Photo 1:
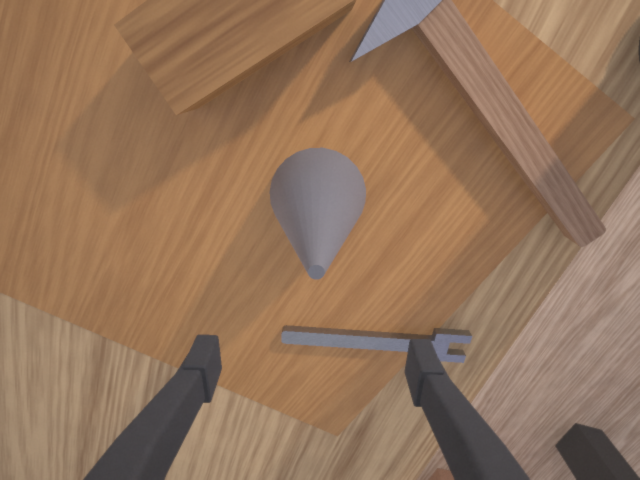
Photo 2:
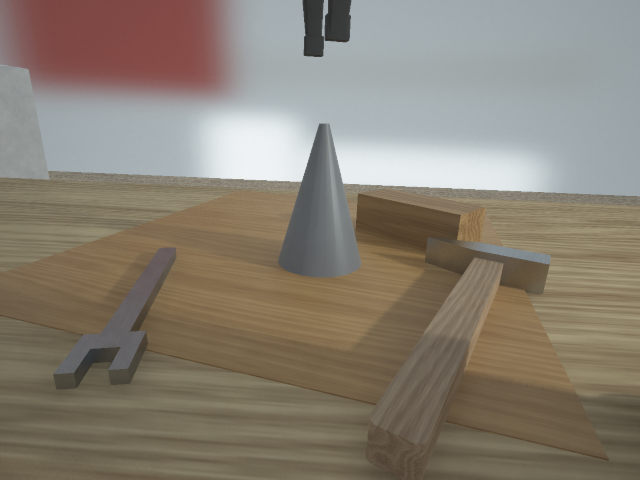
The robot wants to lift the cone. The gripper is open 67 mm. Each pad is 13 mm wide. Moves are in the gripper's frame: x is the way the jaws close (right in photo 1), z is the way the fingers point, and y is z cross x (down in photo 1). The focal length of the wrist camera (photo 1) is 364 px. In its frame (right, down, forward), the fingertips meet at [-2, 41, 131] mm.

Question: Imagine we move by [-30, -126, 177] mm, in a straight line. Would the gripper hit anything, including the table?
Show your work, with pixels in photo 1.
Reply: Path of the gripper's tip: [313, 354] to [275, 13]
Height above the table: 176 mm to -1 mm
After 164 mm, a finger hits the block at [221, 51].
Answer: Yes.
